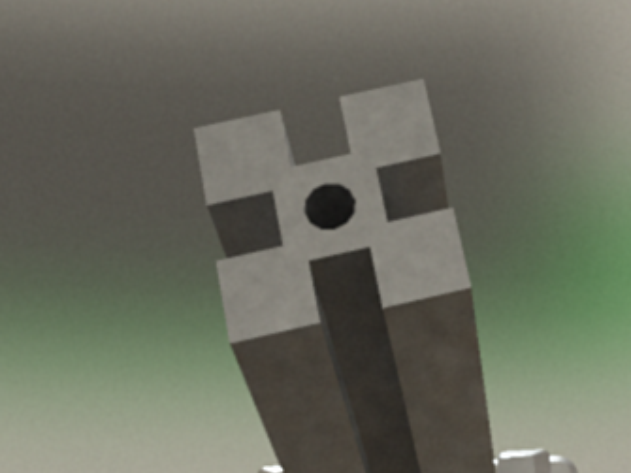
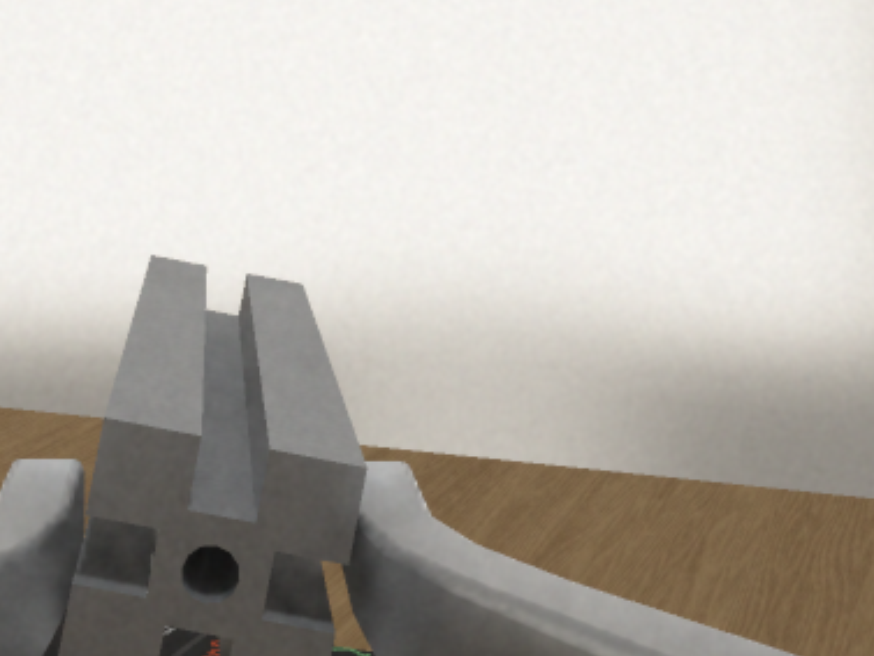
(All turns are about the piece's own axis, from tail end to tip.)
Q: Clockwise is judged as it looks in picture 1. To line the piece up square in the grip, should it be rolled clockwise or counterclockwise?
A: clockwise
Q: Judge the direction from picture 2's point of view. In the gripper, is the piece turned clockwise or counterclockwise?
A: clockwise
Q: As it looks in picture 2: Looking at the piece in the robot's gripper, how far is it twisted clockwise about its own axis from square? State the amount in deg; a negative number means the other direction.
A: 10
